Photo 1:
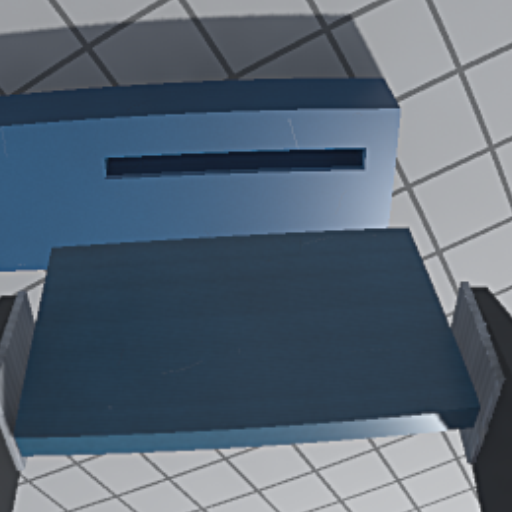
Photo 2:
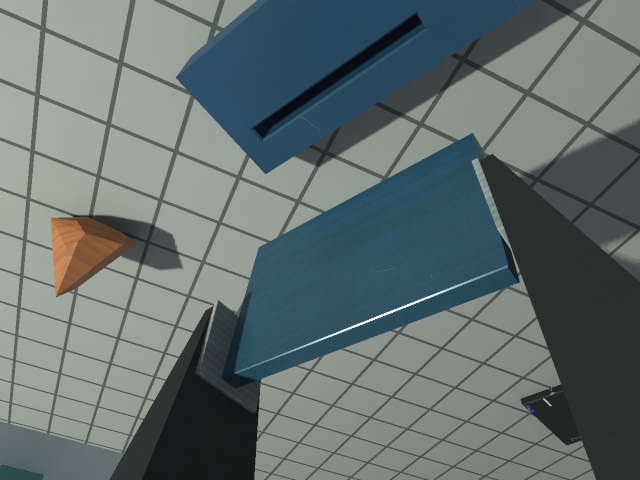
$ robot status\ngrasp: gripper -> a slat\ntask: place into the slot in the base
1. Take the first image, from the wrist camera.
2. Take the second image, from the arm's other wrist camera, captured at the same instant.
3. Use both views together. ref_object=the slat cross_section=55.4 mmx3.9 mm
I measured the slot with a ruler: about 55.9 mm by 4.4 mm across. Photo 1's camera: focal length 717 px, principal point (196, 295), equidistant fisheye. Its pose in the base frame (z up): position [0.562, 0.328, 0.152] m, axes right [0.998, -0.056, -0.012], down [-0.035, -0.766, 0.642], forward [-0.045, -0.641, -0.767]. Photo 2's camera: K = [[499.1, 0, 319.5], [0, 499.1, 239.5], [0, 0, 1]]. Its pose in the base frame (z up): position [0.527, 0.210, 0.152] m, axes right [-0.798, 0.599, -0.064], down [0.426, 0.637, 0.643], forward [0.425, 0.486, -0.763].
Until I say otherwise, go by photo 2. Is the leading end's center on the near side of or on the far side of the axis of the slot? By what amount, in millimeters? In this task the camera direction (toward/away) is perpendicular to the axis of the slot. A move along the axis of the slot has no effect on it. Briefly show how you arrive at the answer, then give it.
Photo 2: leading end at (358, 202), slot at (332, 83)
Photo 1: leading end at (231, 245), slot at (234, 162)
Let g be the gap along the axis, d the offset away from photo 2's camera, and s the offset to the right in photo 2
s ≈ 7.9 mm
In photo 2 it looks 24.1 mm out along the axis: 0.39 g + 0.92 d - 0.06 s = 24.1
In photo 1 it looks 12.7 mm out along the axis: 0.49 g - 0.67 d - 0.56 s = 12.7
Solving: g = 45.2 mm, d = 7.5 mm
=> 7.5 mm to the far side
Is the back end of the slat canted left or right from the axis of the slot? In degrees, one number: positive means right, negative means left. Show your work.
Leading end at (358, 202)
30 mm back along its center line: (351, 304)
If it were straight, that would be at (357, 303)
The difference has a component of 6.1 px left
At about 5.78 px/mm, that's 6.1 / 5.78 = 1.1 mm
Its back end leans asin(1.1 / 30) = 2° that way, so its leading end points right
=> -2
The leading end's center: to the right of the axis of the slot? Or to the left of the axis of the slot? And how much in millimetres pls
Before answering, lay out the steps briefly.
Leading end at (358, 202), slot at (332, 83)
Gap along the axis ≈ 45.4 mm
Pushed straight in, it lands at (359, 110)
Its miss has a component of 27.9 px right
Scale that way ≈ 3.53 px/mm
Offset = 27.9 / 3.53 = 7.9 mm
=> 7.9 mm right
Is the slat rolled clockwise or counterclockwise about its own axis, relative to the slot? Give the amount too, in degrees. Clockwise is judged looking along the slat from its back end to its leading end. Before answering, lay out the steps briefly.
Across its leading end, its midline runs from (264, 251) to (477, 139)
Matched to the slot, that would run from (264, 251) to (477, 139)
So it's rolled about 0°
=> 0°
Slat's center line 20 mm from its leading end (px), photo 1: (241, 335)
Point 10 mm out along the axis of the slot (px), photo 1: (235, 186)
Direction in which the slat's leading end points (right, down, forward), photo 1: [-0.02, -0.65, 0.76]
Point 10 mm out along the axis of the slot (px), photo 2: (331, 98)
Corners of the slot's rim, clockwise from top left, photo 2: (253, 129), (417, 14), (425, 29), (262, 140)
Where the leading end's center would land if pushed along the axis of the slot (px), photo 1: (225, 116)
